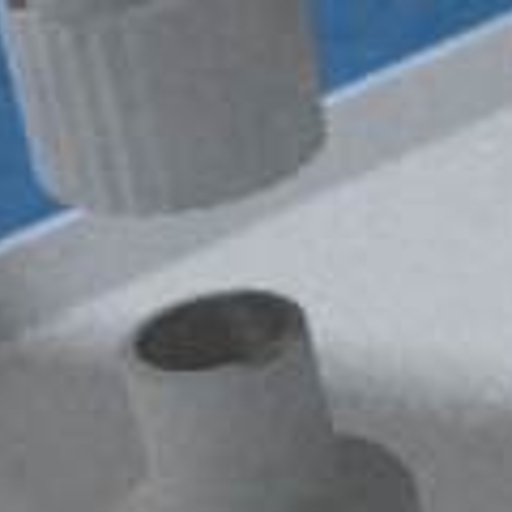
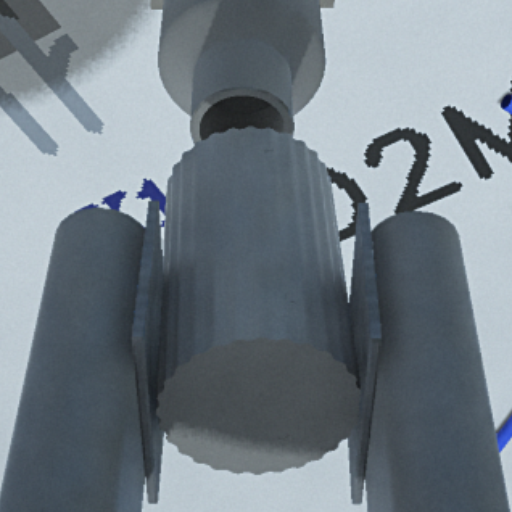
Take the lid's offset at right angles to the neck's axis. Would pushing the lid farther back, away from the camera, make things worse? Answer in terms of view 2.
No
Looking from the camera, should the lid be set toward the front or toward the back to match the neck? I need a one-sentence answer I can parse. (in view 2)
It should be set toward the back.
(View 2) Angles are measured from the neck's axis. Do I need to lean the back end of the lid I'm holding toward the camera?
No.
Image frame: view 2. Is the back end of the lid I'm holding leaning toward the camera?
Yes.
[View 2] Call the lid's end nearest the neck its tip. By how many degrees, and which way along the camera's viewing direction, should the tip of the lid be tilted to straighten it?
2° toward the camera
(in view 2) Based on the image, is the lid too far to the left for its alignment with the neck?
No
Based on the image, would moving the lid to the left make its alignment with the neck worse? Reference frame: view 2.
No
